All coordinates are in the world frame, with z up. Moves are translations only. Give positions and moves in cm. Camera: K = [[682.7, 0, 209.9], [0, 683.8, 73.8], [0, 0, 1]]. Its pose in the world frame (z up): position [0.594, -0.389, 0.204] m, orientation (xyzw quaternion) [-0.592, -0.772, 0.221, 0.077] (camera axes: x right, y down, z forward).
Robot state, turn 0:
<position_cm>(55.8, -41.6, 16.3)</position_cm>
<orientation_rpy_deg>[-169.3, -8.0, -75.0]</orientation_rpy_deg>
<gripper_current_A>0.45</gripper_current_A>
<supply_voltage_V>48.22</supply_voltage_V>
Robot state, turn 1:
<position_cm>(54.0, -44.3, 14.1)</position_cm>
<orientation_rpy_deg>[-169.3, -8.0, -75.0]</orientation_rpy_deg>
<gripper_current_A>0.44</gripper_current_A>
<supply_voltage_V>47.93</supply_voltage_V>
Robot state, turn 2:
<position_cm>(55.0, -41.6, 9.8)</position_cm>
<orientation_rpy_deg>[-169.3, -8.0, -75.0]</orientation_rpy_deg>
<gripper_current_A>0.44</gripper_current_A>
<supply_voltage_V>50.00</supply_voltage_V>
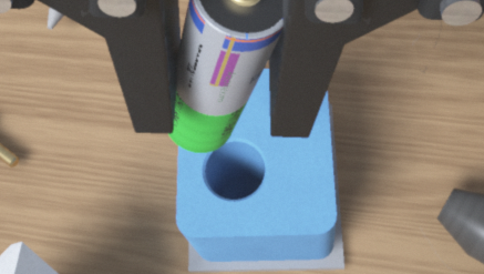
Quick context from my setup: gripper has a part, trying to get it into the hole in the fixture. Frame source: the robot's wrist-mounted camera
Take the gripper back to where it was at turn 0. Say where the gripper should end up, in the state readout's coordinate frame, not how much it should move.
(55.8, -41.6, 16.3)

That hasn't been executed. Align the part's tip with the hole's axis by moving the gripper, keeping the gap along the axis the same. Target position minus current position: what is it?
(-0.3, 0.2, 0.0)

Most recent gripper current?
0.44 A

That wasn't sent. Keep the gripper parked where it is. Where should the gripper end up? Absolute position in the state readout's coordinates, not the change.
(55.0, -41.6, 9.8)
